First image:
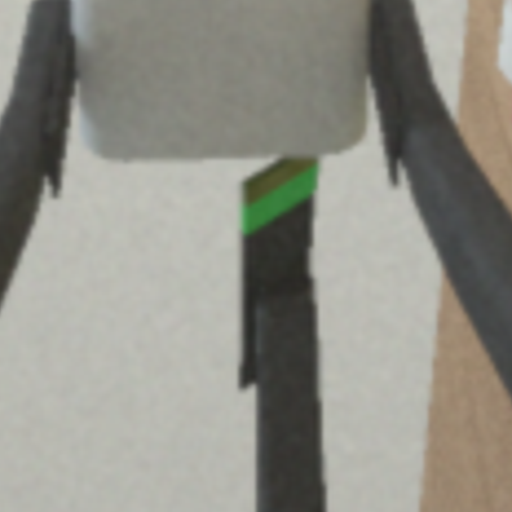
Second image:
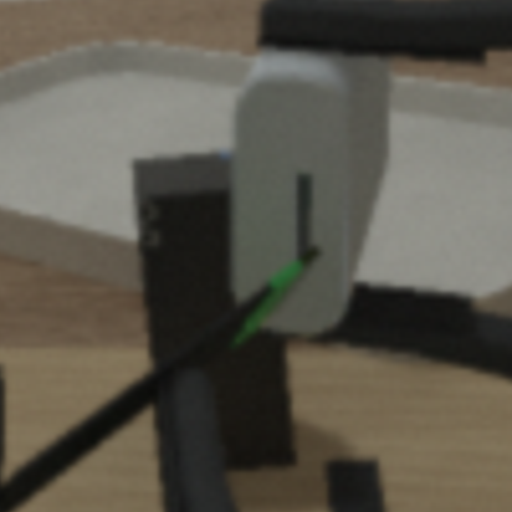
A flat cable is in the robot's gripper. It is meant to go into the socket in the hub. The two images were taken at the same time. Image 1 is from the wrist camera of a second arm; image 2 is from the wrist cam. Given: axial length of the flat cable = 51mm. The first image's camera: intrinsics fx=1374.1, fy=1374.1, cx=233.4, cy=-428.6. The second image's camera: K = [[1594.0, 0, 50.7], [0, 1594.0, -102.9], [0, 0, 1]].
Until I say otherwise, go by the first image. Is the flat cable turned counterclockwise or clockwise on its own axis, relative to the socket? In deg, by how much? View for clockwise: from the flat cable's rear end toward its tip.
31° clockwise
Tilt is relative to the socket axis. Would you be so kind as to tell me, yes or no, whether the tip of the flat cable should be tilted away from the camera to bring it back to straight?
Yes
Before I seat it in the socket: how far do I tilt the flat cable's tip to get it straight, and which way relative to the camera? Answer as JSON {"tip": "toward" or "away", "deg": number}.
{"tip": "away", "deg": 20}
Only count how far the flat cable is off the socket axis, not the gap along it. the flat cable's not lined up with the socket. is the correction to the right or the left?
to the left
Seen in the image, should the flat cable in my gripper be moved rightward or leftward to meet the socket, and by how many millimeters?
Leftward, 5.0 mm
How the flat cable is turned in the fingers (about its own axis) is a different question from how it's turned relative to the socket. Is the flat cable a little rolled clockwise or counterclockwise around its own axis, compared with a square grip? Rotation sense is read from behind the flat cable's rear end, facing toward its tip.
clockwise
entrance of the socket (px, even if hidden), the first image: (235, 130)
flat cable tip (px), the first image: (281, 162)
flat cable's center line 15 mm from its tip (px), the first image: (278, 230)
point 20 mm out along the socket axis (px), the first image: (238, 278)
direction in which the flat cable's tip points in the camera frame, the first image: [0.00, -0.80, -0.60]
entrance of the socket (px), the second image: (303, 219)
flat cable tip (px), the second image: (297, 278)
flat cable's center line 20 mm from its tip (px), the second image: (196, 354)
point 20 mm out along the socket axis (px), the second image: (270, 306)
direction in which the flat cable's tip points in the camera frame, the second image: [0.62, -0.20, 0.76]
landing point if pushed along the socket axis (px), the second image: (303, 260)
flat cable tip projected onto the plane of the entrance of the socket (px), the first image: (281, 130)
